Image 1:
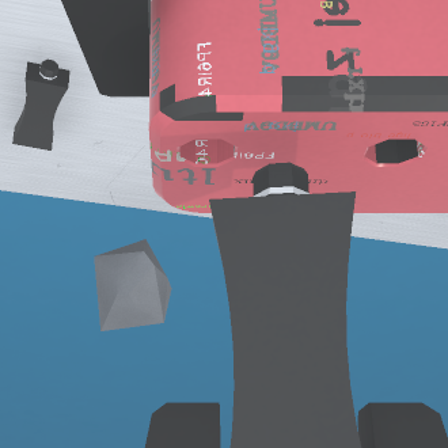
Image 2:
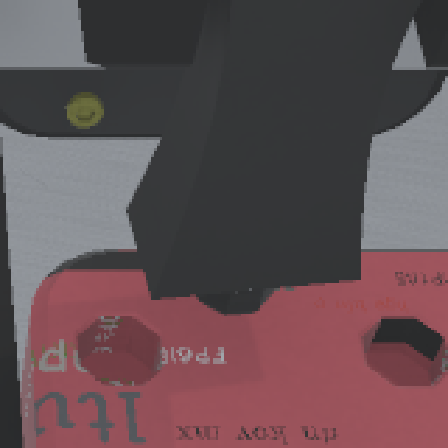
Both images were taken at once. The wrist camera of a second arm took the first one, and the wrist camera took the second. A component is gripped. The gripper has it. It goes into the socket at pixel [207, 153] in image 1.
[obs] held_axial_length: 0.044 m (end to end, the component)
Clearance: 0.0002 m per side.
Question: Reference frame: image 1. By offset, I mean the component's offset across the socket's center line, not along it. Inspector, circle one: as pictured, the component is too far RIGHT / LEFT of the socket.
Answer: Right
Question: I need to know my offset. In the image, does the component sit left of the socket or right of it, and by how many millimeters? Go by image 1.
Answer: Right of it, 8.9 mm
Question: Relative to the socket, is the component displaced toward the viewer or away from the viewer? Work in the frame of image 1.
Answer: Toward the viewer
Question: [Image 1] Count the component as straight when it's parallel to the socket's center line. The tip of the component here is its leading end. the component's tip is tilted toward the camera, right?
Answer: no
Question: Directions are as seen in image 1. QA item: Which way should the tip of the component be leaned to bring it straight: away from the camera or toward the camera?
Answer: The tip should be leaned 3° toward the camera.
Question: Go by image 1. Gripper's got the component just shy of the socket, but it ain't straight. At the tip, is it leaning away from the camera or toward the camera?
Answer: Away
